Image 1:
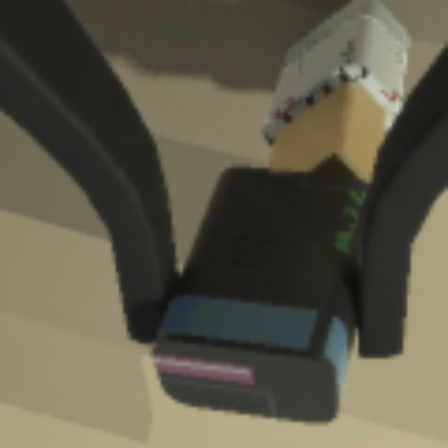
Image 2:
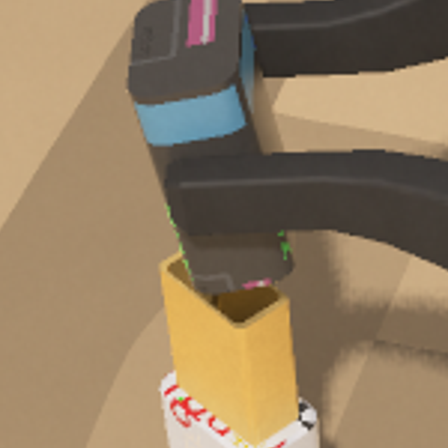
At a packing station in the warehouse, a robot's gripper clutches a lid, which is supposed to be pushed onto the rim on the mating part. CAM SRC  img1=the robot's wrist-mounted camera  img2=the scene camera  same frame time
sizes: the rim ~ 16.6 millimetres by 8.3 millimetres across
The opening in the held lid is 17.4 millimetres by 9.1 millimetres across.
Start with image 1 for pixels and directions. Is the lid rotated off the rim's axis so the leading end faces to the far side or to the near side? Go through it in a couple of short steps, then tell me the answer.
Leading end at (299,205)
20 mm back along its center line: (263,323)
If it were straight, that would be at (276,306)
The difference has a component of 21.8 px to the far side
At about 6.3 px/mm, that's 21.8 / 6.3 = 3.5 mm
Its rear end leans asin(3.5 / 20) = 10° that way, so its leading end points to the near side
So: Near side

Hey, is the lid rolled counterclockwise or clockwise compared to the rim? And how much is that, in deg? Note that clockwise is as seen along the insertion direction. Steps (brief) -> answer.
Across its leading end, its midline runs from (221,198) to (379,214)
Matched to the rim, that would run from (245,235) to (359,173)
So it's rolled about 40° clockwise
So: 40° clockwise

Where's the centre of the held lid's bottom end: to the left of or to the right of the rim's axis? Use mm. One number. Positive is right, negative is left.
-1.9

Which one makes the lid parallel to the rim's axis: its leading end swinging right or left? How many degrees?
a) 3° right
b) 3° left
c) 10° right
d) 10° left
b

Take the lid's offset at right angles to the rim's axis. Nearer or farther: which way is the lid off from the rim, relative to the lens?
Nearer

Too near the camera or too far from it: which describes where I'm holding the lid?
Too near the camera.

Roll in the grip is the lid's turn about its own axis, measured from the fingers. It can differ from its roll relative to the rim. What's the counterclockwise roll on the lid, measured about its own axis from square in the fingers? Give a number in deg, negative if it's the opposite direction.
+3
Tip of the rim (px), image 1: (314,200)
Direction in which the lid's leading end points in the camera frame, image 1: [0.19, -0.82, 0.55]
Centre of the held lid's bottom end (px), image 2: (245,238)
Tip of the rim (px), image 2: (223,282)
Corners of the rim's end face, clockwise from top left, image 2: (155,266), (206,234), (291,299), (239,332)
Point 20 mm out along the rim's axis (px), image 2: (207,158)
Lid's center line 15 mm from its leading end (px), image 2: (214,139)
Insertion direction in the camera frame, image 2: [0.00, 0.71, 0.71]
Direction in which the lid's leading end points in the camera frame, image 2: [0.16, 0.75, 0.64]
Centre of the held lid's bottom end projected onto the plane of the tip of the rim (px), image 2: (249,274)
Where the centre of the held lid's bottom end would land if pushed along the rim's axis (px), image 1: (305,180)
